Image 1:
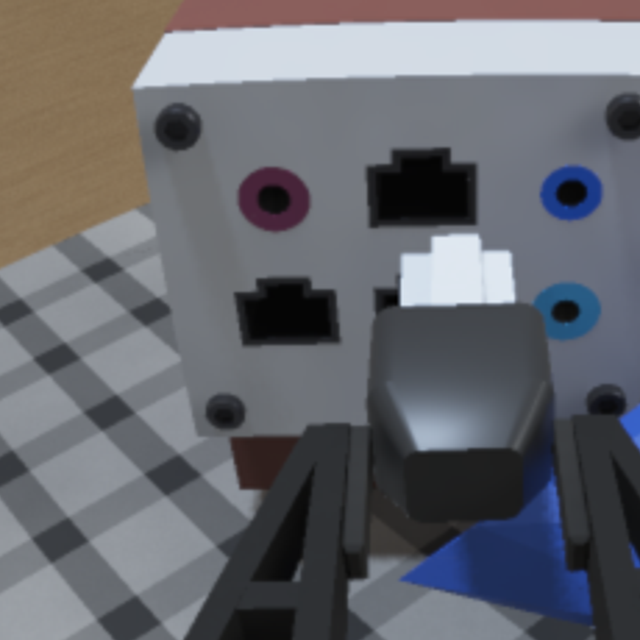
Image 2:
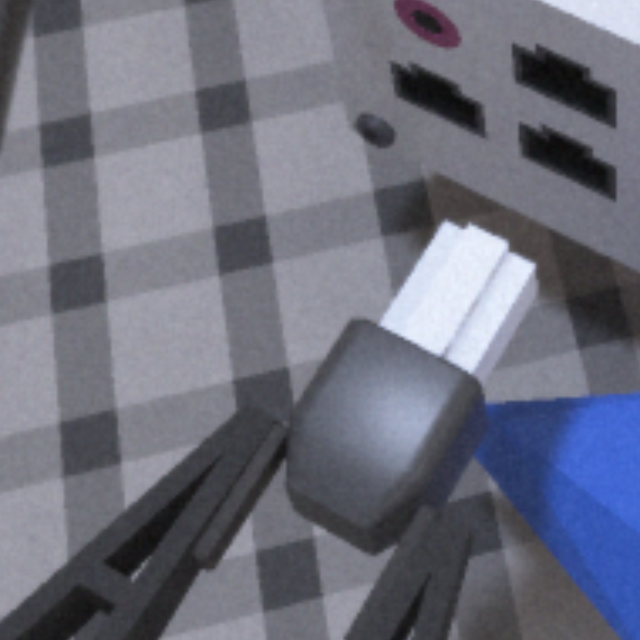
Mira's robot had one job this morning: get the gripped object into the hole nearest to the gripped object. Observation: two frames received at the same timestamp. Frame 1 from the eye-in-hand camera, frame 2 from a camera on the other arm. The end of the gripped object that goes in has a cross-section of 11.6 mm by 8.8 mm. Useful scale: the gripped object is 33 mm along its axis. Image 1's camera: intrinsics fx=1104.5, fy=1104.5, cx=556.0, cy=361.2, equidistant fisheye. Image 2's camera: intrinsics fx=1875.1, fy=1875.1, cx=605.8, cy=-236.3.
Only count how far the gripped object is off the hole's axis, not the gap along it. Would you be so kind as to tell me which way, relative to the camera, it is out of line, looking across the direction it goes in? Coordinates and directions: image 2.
Toward the camera
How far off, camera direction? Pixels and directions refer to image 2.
4.1 mm too close to the camera.
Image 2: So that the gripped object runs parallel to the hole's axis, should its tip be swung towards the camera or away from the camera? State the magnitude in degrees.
0°
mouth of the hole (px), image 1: (422, 195)
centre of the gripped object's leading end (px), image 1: (456, 277)
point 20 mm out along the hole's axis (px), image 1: (419, 279)
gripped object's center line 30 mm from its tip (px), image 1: (462, 463)
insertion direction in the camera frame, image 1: [-0.09, -0.61, 0.79]
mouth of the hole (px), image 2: (564, 85)
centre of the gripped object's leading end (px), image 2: (492, 255)
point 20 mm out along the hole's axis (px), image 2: (480, 219)
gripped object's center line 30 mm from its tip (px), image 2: (346, 495)
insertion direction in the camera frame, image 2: [0.47, -0.67, 0.57]
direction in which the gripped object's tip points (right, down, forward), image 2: [0.47, -0.68, 0.57]
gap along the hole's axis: 24.3 mm
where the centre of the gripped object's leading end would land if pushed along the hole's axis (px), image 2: (594, 87)
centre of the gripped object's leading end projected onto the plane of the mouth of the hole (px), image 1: (454, 174)
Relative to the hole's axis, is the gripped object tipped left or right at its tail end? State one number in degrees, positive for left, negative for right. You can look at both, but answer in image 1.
0
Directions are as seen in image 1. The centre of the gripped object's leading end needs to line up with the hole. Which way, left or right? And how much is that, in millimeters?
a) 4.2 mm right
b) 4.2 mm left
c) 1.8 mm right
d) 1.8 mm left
b
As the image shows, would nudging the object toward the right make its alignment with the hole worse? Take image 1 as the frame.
Yes
